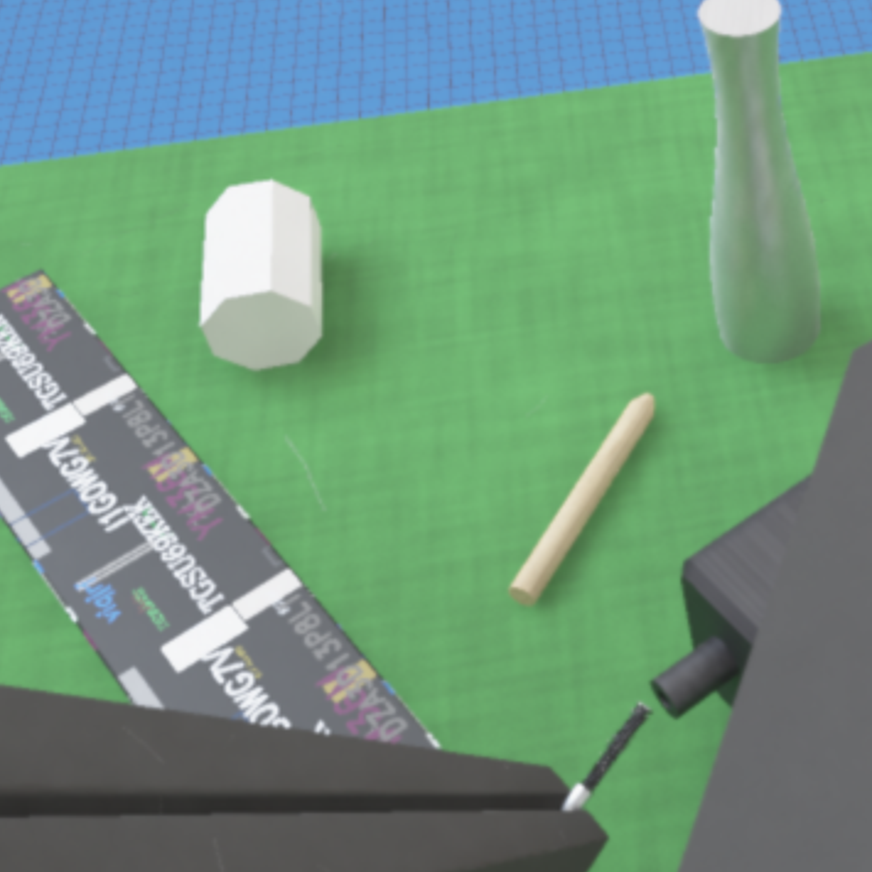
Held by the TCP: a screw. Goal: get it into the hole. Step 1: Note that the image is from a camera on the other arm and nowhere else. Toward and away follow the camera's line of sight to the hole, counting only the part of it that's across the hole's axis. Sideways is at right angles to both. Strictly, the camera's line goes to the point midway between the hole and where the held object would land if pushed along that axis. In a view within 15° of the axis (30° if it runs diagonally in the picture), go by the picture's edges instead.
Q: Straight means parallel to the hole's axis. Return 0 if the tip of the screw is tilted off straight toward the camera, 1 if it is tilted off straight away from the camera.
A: 0

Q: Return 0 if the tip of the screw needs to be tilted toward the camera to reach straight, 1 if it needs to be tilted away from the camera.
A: 1

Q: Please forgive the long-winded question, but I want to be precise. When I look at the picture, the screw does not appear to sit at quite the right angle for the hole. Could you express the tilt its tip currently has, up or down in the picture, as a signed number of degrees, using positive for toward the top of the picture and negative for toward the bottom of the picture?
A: +18°

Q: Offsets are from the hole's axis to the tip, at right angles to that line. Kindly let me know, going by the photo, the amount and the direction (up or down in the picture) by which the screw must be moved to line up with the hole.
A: Down, 1 mm

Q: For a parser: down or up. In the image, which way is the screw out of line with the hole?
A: up

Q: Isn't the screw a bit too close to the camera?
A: Yes
